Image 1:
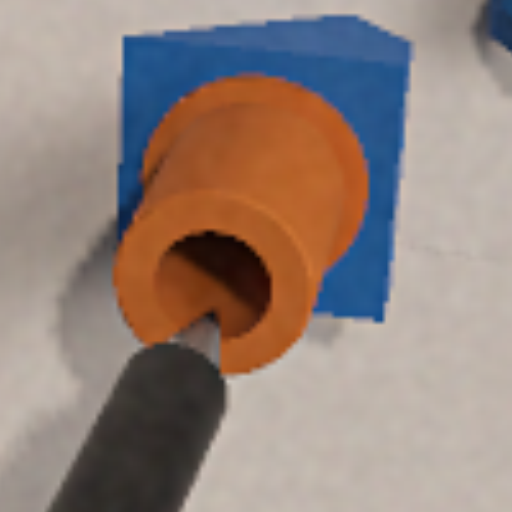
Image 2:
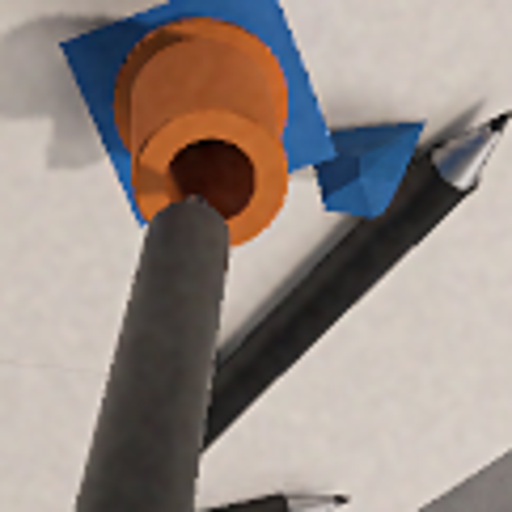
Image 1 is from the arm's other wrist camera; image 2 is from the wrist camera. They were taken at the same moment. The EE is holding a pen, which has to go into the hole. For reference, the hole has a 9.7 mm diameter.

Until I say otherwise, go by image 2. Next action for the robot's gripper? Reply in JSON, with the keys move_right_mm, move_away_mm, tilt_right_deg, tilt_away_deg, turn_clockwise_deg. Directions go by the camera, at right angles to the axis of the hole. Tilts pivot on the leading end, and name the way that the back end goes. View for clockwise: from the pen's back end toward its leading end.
{"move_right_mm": 1.6, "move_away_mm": -0.8, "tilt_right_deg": 6, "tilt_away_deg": 3, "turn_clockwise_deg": 0}
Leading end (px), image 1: (213, 313)
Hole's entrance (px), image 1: (212, 286)
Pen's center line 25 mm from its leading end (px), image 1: (135, 469)
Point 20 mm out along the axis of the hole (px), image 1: (172, 386)
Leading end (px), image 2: (197, 195)
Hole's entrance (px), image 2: (210, 181)
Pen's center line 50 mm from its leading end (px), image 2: (154, 406)
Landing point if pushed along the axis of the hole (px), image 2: (196, 189)
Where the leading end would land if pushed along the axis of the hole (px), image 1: (216, 305)
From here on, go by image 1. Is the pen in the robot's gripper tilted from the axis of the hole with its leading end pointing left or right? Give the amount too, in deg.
Right, 2.4 degrees
